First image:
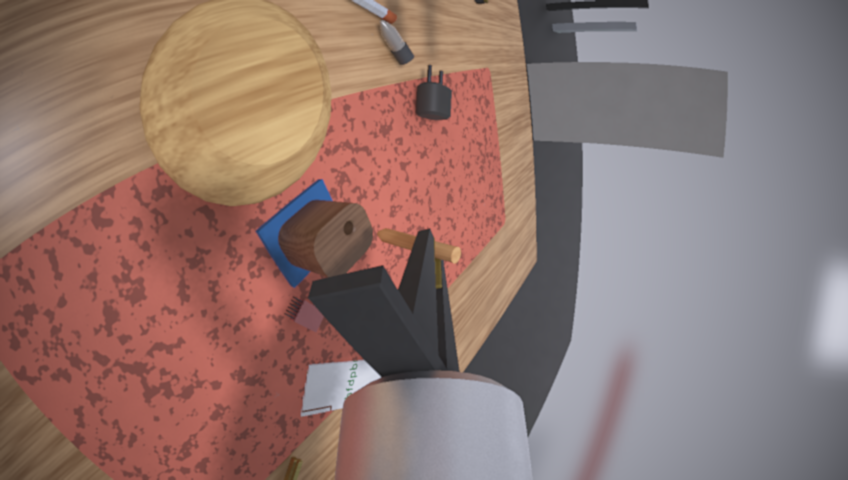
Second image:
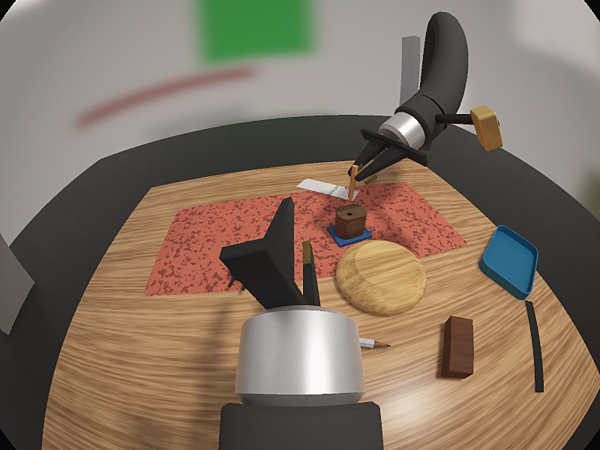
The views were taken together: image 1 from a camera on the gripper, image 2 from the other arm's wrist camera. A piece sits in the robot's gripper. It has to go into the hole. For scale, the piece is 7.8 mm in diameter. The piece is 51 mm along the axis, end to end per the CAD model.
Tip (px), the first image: (379,233)
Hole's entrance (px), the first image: (349,228)
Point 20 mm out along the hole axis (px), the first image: (374,232)
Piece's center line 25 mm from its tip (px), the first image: (413,243)
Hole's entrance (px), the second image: (349,213)
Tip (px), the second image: (350,200)
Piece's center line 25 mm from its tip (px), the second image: (352,183)
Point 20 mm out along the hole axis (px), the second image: (350,202)
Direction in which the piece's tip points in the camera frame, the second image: [-0.03, 0.82, 0.57]
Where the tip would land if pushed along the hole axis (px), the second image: (348,213)
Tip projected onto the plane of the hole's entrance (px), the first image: (350,228)
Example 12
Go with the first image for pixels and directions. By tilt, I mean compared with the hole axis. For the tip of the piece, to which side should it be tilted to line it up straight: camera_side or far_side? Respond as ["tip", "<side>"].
["tip", "camera_side"]
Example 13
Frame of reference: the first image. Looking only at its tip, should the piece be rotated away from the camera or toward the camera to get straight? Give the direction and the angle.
Toward the camera, 3°
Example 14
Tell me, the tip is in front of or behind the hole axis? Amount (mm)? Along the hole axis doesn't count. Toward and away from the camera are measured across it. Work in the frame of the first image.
0.9 mm behind
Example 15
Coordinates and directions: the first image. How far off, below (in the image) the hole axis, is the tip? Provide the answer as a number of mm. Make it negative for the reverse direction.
+0.2
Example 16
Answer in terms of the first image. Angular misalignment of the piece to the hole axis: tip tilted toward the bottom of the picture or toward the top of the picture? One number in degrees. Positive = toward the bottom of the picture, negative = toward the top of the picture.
-4
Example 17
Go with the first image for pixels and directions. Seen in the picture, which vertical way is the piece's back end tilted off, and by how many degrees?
Down, 4°
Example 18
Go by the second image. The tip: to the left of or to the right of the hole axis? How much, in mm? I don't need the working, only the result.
0.8 mm left
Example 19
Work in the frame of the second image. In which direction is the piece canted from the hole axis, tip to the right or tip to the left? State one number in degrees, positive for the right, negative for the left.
-4
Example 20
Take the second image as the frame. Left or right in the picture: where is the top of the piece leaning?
Right
